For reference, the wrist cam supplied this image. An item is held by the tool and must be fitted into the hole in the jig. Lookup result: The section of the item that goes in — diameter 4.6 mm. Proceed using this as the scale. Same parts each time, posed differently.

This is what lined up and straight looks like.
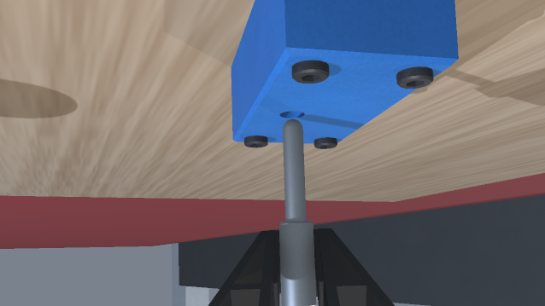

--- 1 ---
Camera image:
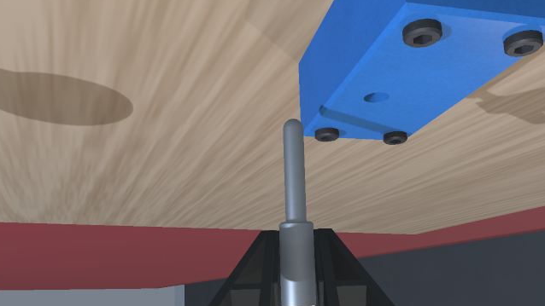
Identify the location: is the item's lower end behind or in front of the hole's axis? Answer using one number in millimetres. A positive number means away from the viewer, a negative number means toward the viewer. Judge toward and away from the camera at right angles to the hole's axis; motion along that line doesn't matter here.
0.2
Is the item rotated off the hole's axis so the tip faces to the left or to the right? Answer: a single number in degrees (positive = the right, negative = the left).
1
